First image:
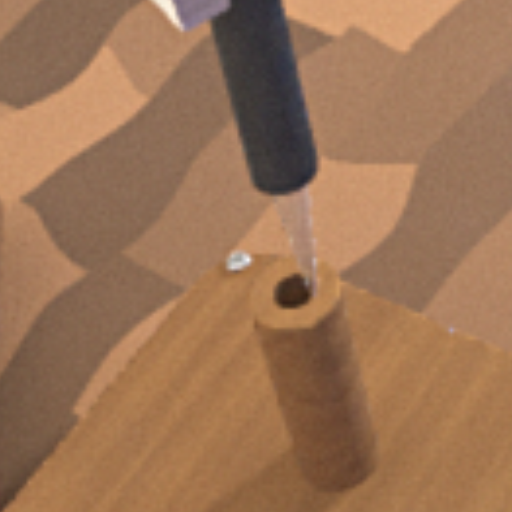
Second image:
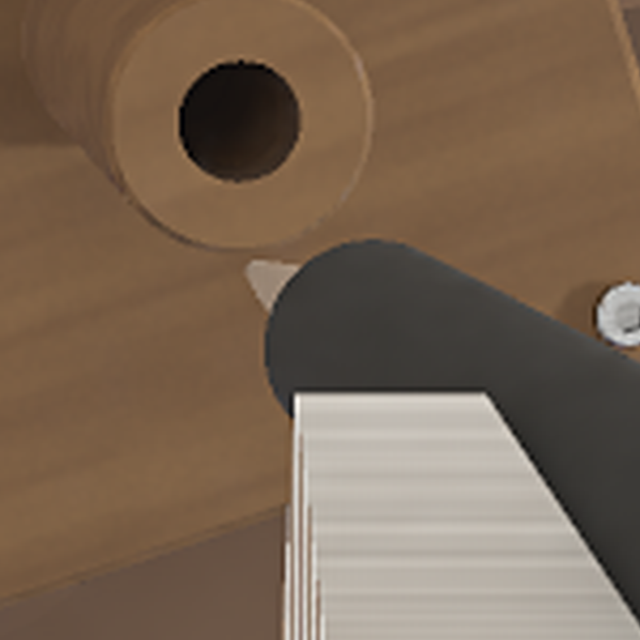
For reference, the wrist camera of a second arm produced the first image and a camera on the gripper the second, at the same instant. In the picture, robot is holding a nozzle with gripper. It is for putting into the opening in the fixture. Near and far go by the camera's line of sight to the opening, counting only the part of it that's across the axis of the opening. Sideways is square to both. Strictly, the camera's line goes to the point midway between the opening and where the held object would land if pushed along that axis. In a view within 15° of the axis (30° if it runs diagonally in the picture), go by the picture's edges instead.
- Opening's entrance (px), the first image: [293, 291]
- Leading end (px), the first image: [314, 294]
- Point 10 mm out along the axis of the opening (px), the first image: [282, 250]
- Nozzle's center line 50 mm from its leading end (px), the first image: [253, 39]
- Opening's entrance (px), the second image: [239, 121]
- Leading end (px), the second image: [256, 271]
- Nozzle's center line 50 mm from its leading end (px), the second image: [510, 437]
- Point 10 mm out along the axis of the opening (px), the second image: [270, 145]
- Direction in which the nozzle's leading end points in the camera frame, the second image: [-0.03, -0.12, 0.99]
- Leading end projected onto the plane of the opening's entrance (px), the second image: [239, 254]
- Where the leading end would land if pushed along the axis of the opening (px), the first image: [321, 318]

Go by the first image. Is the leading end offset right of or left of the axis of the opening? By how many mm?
Right, 2.8 mm

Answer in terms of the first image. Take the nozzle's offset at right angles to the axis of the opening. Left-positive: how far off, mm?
-2.8 mm

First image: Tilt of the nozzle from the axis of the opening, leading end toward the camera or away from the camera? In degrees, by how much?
Toward, 2°

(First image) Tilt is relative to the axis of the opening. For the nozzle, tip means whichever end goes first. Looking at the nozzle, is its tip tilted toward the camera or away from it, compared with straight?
toward

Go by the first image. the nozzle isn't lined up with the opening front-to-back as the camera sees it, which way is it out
forward, toward the camera

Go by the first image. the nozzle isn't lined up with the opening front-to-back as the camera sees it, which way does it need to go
back, away from the camera
